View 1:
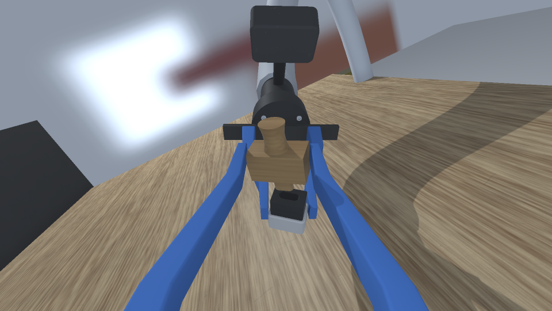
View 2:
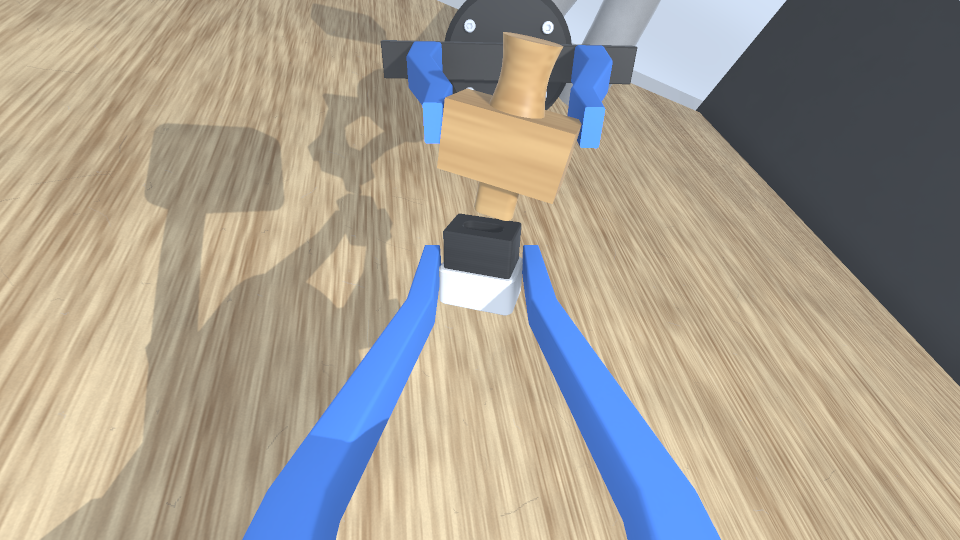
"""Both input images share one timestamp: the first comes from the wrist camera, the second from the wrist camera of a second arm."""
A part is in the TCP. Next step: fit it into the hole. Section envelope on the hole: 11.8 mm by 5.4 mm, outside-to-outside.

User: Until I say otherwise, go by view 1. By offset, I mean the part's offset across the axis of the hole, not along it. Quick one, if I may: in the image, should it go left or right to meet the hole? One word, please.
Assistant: right
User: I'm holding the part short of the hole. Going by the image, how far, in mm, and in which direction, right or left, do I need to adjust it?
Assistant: 2.7 mm, right
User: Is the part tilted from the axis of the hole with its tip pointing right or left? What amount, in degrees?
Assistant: 9 degrees right
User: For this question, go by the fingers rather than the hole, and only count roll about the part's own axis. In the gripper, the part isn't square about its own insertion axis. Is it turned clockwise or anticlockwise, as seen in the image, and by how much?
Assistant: clockwise, 16°
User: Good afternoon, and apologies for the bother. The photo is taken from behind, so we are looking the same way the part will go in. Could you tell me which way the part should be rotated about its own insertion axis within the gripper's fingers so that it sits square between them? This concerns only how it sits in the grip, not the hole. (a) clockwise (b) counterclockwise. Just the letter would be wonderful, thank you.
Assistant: b
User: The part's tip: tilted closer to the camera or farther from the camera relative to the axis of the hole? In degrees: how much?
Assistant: 3 degrees closer
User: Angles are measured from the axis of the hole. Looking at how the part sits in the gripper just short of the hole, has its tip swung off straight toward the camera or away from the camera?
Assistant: Its tip has swung 3° toward the camera.
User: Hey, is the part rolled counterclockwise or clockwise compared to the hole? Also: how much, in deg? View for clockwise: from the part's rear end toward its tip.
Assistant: 2 degrees clockwise
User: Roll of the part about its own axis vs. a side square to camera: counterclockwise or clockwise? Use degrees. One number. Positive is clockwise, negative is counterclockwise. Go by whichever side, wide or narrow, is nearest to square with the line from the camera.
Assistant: 23
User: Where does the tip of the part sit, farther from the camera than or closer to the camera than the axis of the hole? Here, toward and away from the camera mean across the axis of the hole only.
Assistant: farther
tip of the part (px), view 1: (284, 187)
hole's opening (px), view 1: (288, 195)
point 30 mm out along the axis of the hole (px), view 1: (290, 156)
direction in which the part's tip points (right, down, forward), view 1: [0.17, 0.80, 0.57]
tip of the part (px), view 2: (493, 213)
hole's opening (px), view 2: (483, 226)
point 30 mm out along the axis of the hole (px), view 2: (487, 116)
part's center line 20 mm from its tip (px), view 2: (509, 142)
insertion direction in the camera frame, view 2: [-0.03, 0.86, 0.52]
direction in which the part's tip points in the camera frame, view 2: [-0.19, 0.81, 0.56]
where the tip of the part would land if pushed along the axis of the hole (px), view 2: (492, 229)
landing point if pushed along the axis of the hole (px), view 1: (284, 193)
